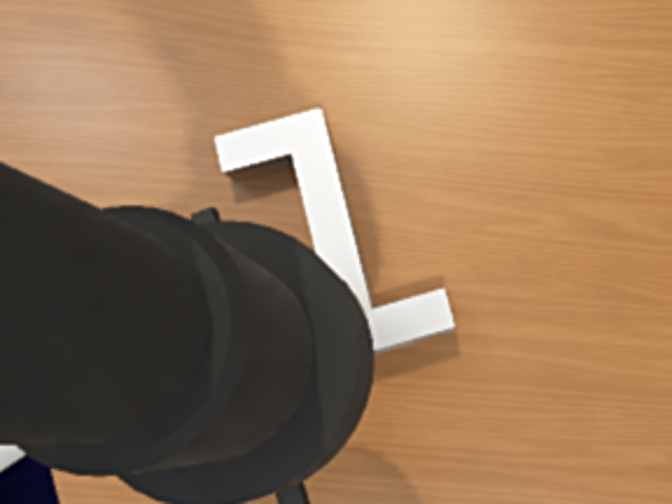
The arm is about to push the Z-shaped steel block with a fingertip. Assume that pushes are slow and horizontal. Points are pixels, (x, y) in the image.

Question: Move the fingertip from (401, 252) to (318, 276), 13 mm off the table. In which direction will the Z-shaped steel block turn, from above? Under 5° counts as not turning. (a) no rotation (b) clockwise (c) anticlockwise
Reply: b
